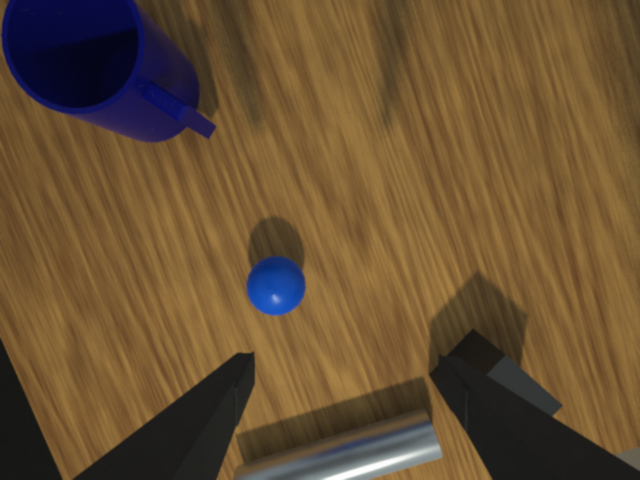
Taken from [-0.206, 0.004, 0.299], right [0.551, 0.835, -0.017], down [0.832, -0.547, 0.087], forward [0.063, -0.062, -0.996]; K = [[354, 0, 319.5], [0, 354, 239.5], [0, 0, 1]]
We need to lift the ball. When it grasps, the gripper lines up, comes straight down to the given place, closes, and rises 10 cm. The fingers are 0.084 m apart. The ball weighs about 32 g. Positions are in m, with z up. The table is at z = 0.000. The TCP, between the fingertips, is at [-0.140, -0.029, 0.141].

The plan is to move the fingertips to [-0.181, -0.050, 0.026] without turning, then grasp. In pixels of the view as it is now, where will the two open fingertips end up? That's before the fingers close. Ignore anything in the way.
[233, 273] and [340, 274]

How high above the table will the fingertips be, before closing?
0.026 m

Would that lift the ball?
Yes

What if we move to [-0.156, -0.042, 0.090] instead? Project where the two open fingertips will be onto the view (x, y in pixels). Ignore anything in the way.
[239, 319] and [378, 321]

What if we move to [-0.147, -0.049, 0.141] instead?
[210, 377] and [392, 380]

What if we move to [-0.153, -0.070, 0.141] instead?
[165, 390] and [345, 394]

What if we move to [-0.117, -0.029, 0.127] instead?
[285, 391] and [451, 394]
